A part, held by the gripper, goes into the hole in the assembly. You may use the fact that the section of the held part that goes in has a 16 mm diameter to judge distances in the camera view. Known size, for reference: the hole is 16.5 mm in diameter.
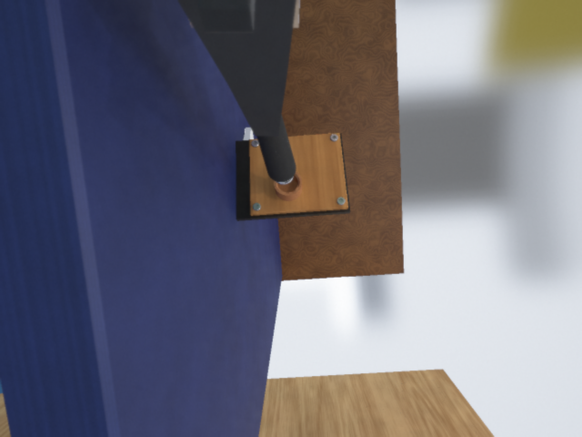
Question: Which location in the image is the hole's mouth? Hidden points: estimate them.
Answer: [287, 182]
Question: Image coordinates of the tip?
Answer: [283, 175]
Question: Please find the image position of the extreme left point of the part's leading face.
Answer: [274, 176]
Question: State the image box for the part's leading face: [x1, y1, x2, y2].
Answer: [274, 166, 293, 184]
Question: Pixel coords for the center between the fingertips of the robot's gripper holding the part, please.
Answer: [267, 110]
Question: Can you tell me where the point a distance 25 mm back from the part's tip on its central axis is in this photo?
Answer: [279, 160]
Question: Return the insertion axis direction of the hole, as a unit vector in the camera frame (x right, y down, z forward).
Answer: [0.05, 0.31, 0.95]
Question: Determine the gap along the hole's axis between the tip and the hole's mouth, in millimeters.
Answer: 14.6 mm
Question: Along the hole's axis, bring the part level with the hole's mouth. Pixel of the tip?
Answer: [284, 183]
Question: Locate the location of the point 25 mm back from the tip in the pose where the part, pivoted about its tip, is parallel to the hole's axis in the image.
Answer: [281, 159]
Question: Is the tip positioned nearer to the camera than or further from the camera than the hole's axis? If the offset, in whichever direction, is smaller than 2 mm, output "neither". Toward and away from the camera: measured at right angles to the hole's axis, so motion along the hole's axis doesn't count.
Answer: neither
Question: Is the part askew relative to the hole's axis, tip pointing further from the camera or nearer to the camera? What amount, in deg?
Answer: Further, 1°
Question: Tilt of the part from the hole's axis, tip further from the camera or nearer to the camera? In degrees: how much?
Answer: Further, 1°
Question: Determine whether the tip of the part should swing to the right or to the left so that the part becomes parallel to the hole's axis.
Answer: Left
